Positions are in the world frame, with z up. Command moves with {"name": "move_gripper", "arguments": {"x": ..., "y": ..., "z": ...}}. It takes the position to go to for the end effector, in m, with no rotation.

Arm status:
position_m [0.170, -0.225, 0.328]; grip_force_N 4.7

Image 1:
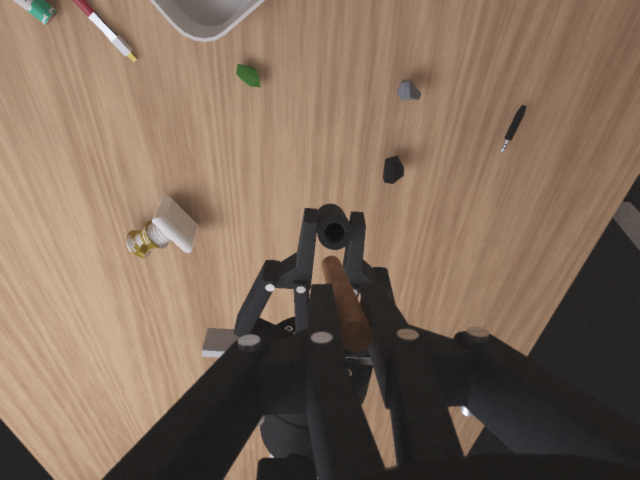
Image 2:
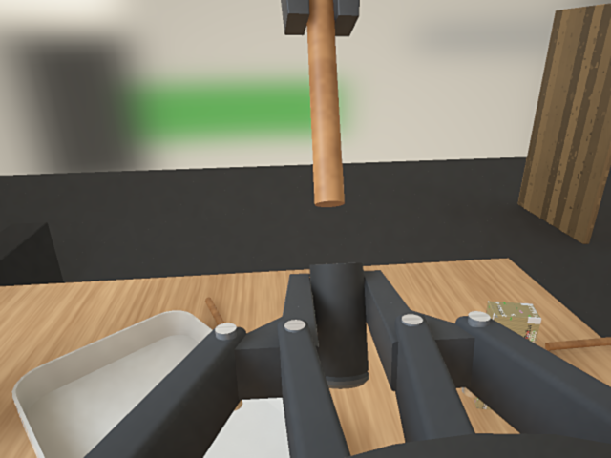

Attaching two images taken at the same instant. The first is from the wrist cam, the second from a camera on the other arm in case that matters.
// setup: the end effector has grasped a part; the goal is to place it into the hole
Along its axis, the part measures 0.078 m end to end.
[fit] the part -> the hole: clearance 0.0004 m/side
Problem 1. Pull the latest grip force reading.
4.7 N
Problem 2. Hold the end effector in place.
{"name": "move_gripper", "arguments": {"x": 0.170, "y": -0.225, "z": 0.328}}
